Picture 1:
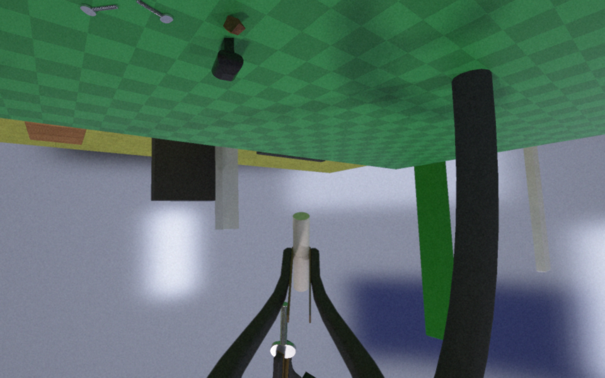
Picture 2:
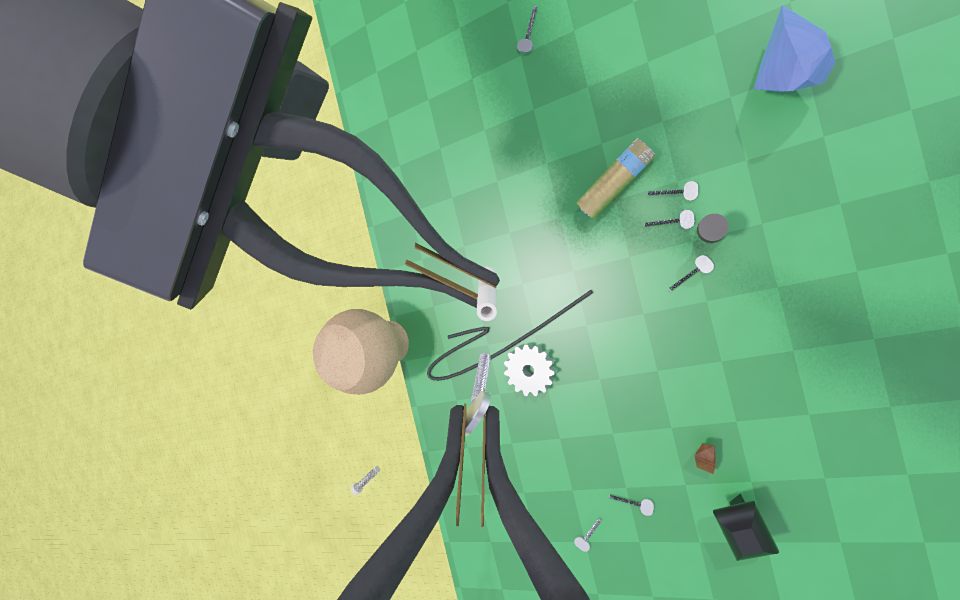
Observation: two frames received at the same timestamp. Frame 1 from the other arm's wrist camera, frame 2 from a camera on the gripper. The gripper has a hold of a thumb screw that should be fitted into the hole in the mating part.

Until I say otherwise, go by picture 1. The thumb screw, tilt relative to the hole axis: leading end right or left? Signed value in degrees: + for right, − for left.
3
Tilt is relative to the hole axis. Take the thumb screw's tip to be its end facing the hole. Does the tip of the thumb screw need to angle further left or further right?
Further left
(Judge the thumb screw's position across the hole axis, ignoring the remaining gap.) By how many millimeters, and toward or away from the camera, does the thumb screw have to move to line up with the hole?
5 mm toward the camera.
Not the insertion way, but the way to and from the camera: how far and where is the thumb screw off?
5 mm too far from the camera
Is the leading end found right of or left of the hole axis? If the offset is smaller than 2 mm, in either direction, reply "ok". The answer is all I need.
left
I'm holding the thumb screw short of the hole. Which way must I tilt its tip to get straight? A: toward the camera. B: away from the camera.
A
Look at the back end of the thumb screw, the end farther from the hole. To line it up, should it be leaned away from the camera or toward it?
Away
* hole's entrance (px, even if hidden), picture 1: [301, 286]
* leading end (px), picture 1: [284, 303]
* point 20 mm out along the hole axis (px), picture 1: [301, 315]
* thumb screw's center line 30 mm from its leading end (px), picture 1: [283, 345]
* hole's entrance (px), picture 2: [486, 311]
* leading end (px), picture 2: [485, 356]
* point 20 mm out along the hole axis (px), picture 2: [486, 336]
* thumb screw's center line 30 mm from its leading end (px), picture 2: [476, 406]
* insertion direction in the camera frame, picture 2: [0.02, -0.41, 0.91]
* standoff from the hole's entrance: 17 mm
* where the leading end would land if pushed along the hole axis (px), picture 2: [485, 335]
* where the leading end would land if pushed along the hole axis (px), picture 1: [283, 279]
